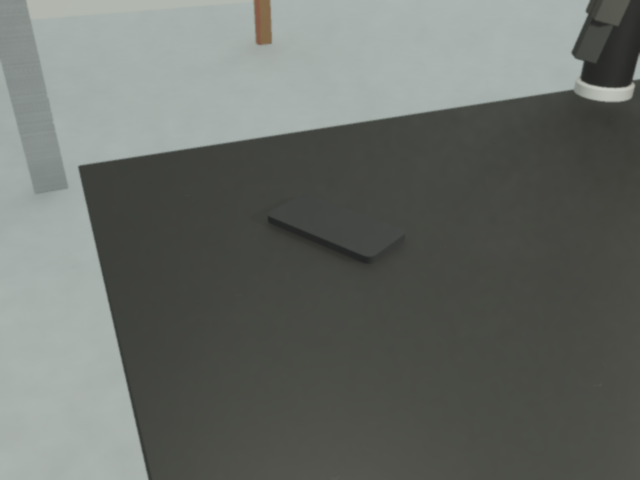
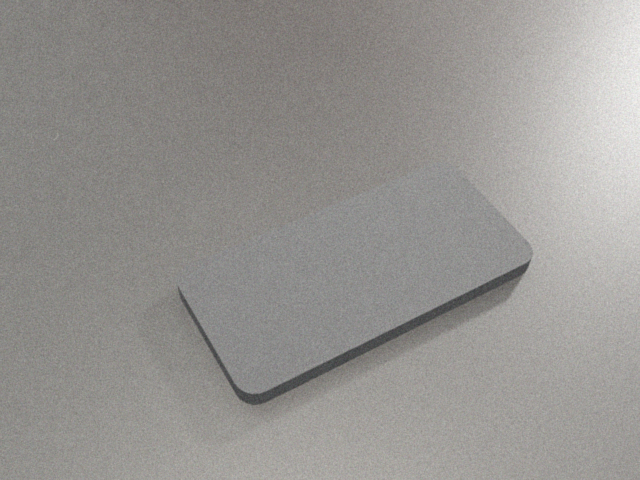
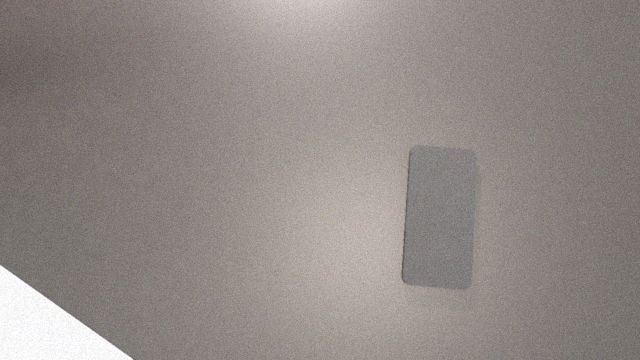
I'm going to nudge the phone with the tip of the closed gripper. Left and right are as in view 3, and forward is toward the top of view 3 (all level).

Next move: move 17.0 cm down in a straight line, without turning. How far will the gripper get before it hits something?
About 15.0 cm
